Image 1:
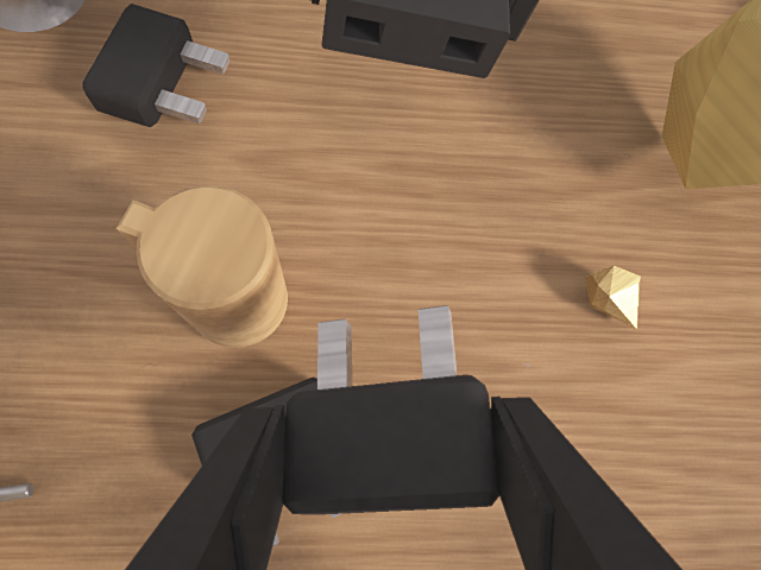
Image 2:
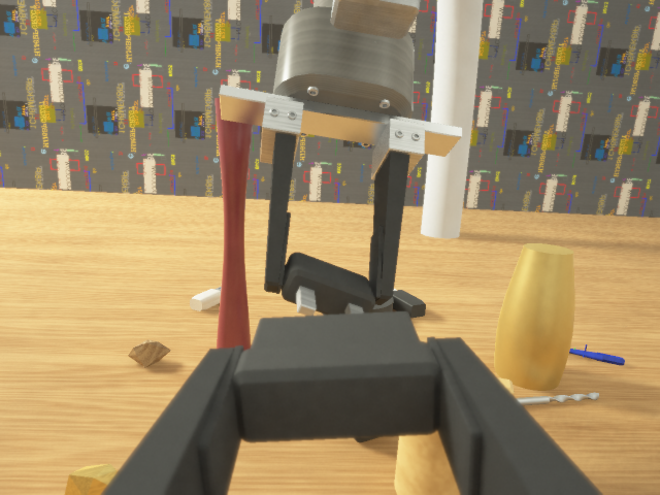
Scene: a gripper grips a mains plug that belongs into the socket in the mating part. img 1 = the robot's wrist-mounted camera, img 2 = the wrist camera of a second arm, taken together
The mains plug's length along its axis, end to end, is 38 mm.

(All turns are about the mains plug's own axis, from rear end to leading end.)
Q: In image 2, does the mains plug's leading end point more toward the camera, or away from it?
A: Toward

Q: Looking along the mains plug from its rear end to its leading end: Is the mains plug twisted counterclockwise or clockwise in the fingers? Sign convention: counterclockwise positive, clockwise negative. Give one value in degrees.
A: +14

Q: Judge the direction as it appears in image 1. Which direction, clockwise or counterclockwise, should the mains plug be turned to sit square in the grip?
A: Clockwise

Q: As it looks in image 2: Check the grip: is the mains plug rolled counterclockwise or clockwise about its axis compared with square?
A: Clockwise
